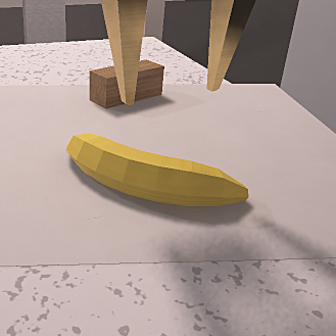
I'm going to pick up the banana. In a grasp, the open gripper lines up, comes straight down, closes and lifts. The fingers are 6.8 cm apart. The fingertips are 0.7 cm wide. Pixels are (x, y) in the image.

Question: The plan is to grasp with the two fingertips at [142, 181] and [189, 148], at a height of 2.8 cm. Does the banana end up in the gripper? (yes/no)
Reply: no
